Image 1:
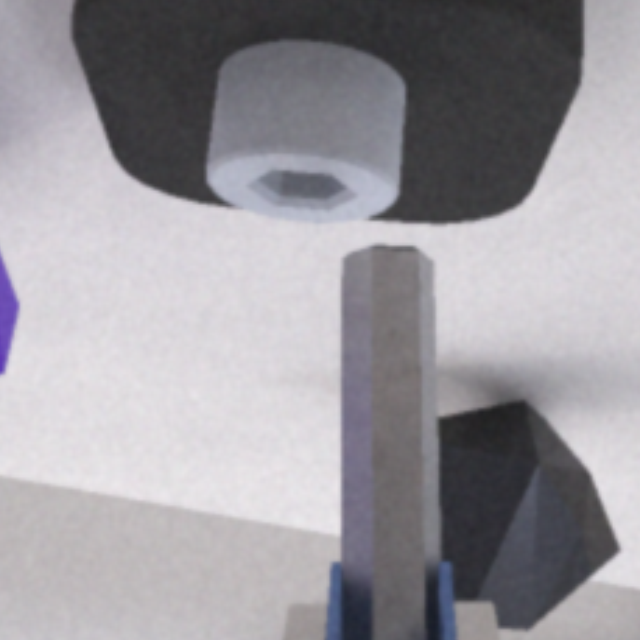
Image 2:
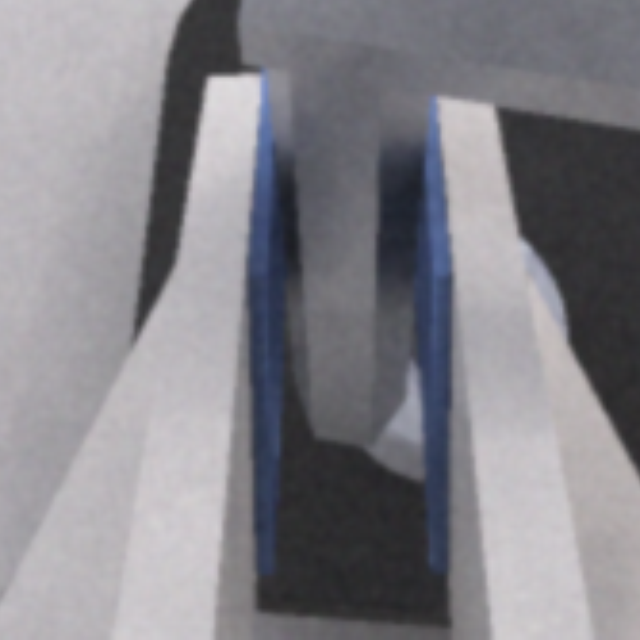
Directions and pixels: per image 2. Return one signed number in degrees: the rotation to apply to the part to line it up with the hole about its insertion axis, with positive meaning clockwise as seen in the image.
-6.4
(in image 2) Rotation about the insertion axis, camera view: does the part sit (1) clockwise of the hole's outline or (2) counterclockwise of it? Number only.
1
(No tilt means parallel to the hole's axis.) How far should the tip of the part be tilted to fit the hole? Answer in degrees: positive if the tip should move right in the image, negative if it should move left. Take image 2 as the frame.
-4.3°
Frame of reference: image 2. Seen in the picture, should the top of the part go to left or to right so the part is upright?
right
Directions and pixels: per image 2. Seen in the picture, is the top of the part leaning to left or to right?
left
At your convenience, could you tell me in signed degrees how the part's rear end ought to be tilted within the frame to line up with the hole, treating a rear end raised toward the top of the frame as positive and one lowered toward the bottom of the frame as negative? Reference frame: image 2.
-3.6°
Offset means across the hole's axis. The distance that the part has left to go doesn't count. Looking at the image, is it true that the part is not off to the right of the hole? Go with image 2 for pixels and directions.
Yes
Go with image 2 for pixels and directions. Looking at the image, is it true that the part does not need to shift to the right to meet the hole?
No
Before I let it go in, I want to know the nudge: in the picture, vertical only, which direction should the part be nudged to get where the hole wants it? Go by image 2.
Up
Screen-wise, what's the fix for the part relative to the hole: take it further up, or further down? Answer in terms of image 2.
Take it further up on the screen.
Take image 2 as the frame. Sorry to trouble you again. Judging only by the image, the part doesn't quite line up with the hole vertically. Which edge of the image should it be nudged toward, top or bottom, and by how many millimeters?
Top, 5.0 mm
